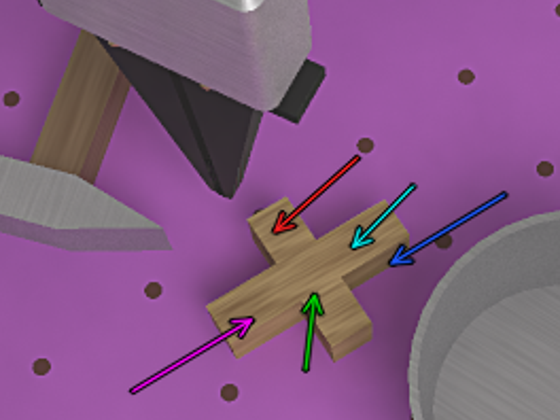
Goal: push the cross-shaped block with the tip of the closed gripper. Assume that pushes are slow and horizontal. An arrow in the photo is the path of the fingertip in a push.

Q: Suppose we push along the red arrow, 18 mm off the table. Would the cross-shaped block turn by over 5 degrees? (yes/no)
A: yes
